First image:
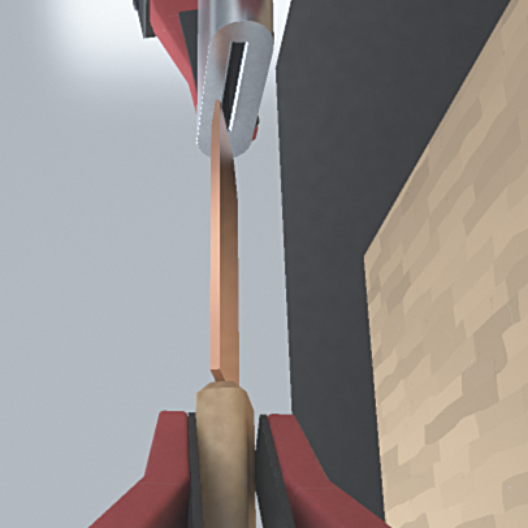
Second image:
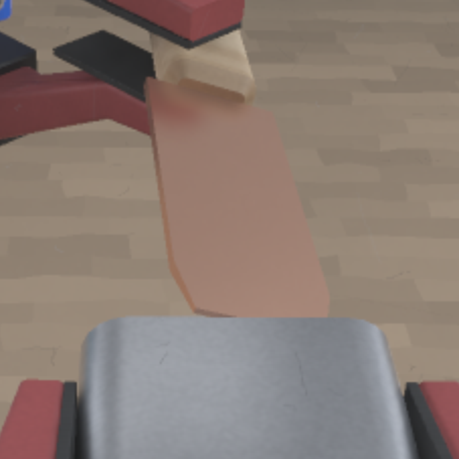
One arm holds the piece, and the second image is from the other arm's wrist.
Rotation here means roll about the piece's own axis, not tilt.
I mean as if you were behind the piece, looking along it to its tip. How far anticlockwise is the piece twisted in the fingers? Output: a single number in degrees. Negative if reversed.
16
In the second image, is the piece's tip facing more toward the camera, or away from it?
Toward
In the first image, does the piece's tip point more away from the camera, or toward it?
Away
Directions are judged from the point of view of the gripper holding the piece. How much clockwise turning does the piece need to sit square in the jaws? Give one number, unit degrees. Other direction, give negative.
16
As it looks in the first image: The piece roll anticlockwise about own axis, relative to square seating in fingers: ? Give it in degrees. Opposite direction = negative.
16
